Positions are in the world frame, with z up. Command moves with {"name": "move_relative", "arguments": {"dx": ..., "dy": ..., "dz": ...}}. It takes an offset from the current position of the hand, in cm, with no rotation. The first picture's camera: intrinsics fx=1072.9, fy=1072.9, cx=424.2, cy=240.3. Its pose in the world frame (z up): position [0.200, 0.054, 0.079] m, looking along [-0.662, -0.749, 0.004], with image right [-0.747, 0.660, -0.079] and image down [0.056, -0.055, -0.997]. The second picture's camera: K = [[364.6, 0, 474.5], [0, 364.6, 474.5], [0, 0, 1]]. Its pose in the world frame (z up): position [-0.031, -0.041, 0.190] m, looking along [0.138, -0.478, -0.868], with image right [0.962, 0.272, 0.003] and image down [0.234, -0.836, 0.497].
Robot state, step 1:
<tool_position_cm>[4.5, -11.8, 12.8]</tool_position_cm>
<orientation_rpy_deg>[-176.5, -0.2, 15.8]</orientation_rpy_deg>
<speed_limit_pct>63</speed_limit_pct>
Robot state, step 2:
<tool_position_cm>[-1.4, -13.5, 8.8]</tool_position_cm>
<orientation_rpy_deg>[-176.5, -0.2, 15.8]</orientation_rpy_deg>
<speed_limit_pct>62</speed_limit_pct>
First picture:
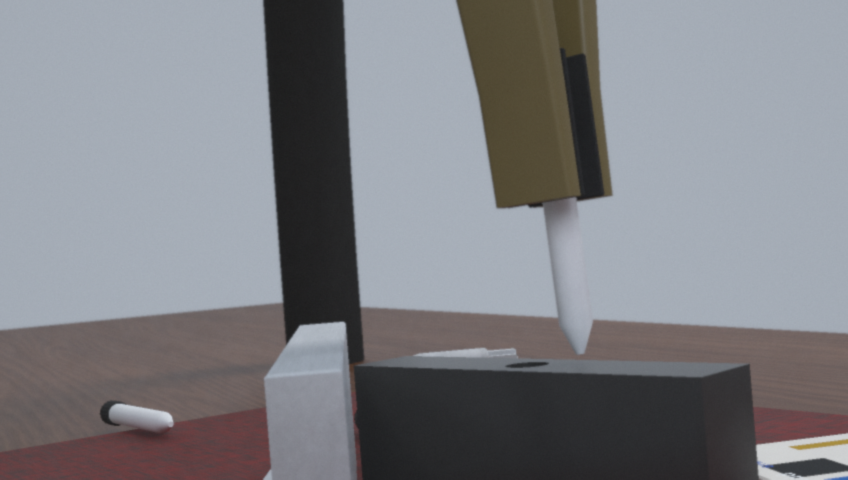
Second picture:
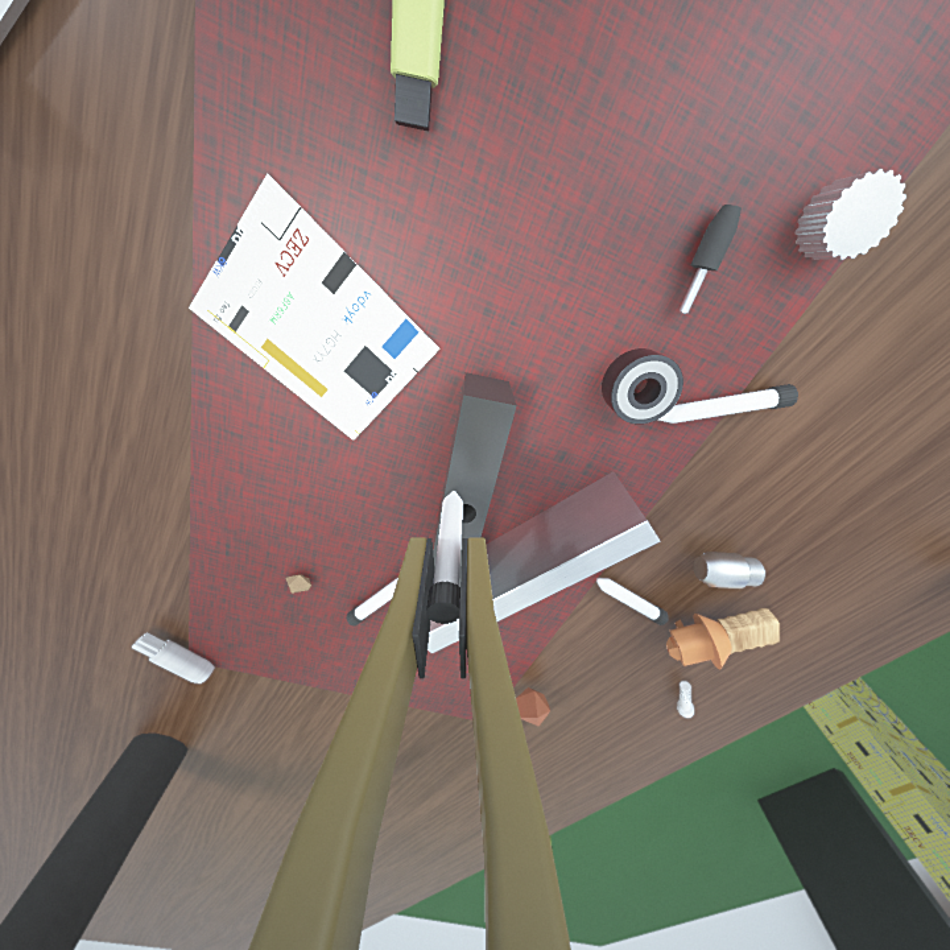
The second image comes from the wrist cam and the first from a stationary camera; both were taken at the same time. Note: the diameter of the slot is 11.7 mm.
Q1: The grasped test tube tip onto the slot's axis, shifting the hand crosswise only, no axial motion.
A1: {"name": "move_relative", "arguments": {"dx": 0.8, "dy": -1.2, "dz": 0.0}}
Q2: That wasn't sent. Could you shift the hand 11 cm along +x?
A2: {"name": "move_relative", "arguments": {"dx": 11.0, "dy": 0.0, "dz": 0.0}}
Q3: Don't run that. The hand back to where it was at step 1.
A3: {"name": "move_relative", "arguments": {"dx": 5.9, "dy": 1.7, "dz": 4.0}}
